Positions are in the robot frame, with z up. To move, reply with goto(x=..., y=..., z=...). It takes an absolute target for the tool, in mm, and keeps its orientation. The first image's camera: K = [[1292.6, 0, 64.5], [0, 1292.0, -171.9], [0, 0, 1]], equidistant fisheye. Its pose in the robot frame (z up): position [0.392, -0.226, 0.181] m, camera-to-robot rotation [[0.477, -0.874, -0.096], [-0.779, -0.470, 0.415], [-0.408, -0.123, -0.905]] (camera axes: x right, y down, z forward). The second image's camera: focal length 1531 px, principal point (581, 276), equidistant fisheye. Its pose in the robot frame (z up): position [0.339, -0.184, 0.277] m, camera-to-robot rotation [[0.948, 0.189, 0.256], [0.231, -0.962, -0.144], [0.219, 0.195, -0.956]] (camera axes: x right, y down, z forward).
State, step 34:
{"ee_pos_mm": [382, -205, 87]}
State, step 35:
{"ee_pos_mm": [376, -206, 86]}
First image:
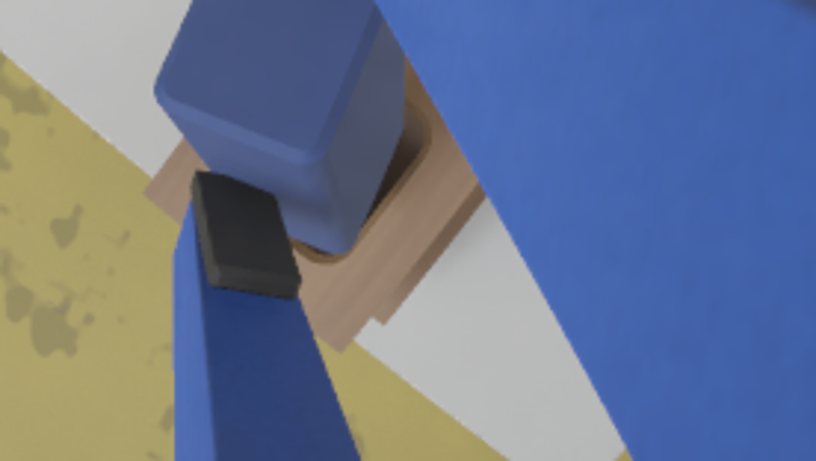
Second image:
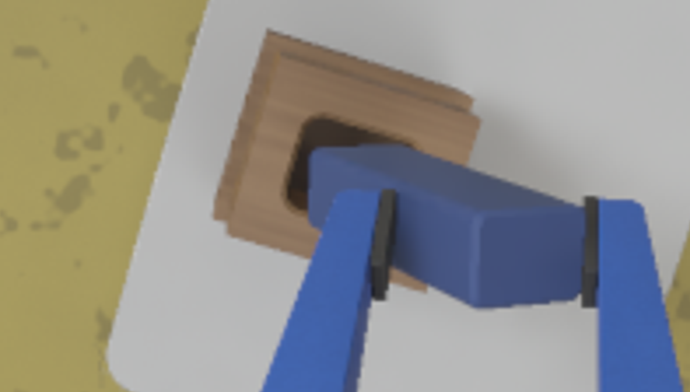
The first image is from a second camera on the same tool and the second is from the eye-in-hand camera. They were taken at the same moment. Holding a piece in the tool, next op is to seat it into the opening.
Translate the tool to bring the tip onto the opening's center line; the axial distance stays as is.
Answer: goto(x=376, y=-205, z=86)
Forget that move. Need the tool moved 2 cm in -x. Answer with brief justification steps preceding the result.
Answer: Now at [376, -206, 86]
Move by [-20, 0, 0]
x: 376 - 20 = 356
y: -206 + 0 = -206
z: 86 + 0 = 86
Answer: goto(x=356, y=-206, z=86)
